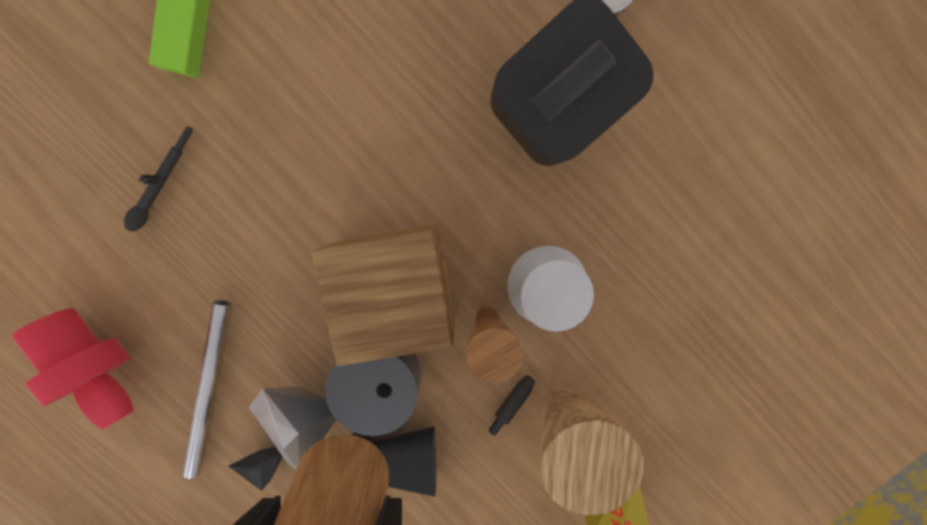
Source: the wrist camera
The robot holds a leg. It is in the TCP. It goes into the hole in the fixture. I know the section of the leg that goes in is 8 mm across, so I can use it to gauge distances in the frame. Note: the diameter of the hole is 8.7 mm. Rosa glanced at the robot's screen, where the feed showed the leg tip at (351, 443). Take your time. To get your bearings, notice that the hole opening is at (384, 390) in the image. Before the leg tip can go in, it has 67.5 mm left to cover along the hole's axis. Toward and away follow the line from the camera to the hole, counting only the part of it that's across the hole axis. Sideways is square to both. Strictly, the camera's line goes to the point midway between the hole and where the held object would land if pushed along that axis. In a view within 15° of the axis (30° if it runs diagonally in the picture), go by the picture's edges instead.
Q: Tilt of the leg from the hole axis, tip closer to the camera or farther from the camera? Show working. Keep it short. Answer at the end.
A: If it were straight, the leg would be seen about 34° from end-on
It's seen about 31° from end-on
Its rear end leans 34 - 31 = 3° closer to the camera, so its tip points farther from the camera
=> farther
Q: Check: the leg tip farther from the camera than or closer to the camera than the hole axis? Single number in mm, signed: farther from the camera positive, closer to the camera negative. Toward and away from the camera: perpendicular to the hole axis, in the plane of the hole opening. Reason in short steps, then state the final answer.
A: Tip at (351, 443), hole at (384, 390)
Gap along the axis ≈ 67.5 mm
Pushed straight in, it lands at (384, 372)
Its miss has a component of 16.9 px closer to the camera
Scale that way ≈ 1.77 px/mm
Offset = 16.9 / 1.77 = 9.5 mm
=> -9.5
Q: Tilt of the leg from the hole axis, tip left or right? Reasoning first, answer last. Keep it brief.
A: Tip at (351, 443)
30 mm back along its center line: (337, 496)
If it were straight, that would be at (327, 497)
The difference has a component of 9.1 px right
At about 3.22 px/mm, that's 9.1 / 3.22 = 2.8 mm
Its rear end leans asin(2.8 / 30) = 5° that way, so its tip points left
=> left
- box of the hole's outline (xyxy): [376, 383, 392, 398]
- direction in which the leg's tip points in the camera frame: [-0.11, -0.14, 0.98]
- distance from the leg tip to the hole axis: 10.4 mm
